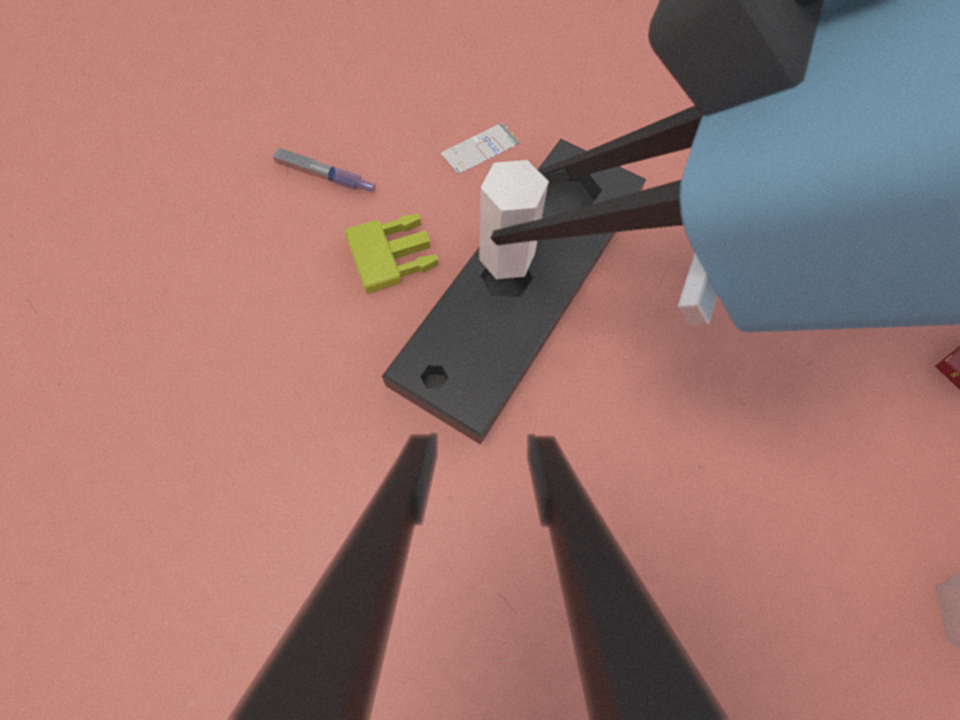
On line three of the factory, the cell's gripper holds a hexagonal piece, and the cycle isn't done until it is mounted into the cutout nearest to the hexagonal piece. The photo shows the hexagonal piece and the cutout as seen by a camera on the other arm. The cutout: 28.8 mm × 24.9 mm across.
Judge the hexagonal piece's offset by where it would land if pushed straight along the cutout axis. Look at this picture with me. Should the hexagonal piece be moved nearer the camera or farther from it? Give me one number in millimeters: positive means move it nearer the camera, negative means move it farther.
-2.1 mm
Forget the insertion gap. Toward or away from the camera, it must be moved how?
Away from the camera
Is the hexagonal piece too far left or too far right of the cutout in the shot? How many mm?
Left, 1.0 mm
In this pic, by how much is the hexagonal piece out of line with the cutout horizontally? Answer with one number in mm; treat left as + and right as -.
+1.0 mm
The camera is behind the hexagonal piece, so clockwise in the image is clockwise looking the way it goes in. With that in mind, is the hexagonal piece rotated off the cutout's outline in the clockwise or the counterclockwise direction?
It's rotated off in the counterclockwise direction.
